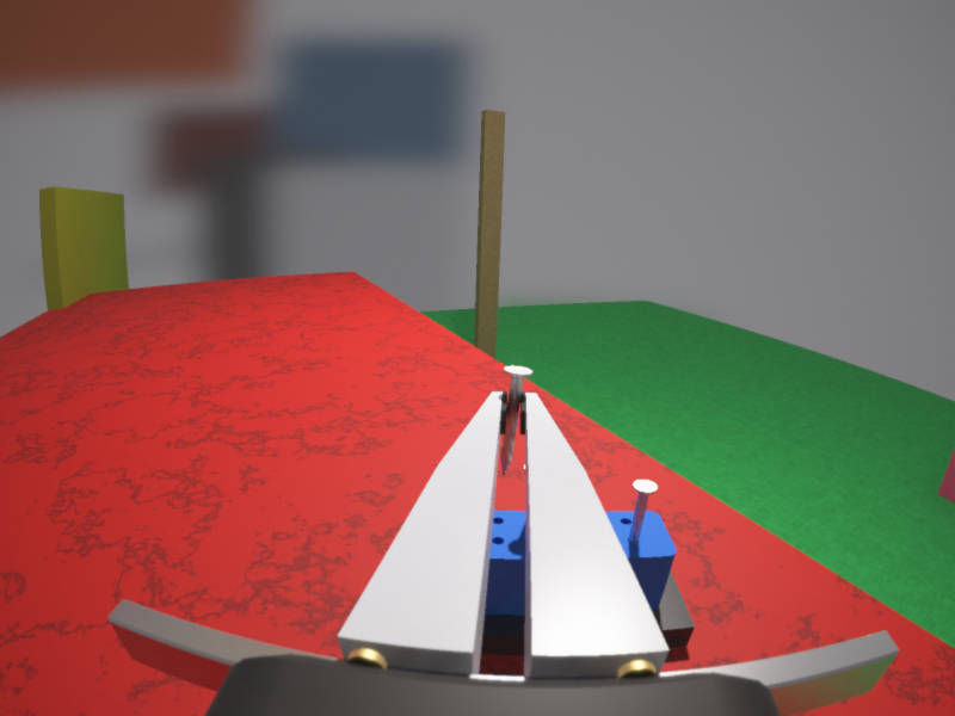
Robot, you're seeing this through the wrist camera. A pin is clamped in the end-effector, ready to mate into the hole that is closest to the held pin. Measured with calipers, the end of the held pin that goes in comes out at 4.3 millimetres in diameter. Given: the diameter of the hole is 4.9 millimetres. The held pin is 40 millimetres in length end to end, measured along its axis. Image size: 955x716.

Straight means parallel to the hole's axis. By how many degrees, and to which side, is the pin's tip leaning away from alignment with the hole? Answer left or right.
4 degrees, left
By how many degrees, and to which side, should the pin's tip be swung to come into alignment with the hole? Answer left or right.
4 degrees, right
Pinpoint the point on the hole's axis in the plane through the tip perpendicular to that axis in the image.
(502, 475)
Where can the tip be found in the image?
(503, 475)
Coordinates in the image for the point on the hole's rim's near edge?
(497, 544)
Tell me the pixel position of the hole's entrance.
(498, 540)
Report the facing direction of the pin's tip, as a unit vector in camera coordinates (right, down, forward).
[-0.11, 0.96, 0.24]
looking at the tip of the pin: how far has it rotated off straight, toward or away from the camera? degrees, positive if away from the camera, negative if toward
-3°
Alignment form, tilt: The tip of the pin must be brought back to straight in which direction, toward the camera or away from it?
The tip must be brought back 3° away from the camera.
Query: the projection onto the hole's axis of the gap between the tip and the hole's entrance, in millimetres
30.1 mm
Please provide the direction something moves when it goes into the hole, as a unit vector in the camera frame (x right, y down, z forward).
[-0.03, 0.96, 0.28]
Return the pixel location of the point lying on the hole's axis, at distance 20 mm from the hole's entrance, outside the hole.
(500, 498)
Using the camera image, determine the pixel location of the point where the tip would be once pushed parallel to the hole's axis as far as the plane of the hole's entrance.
(499, 540)
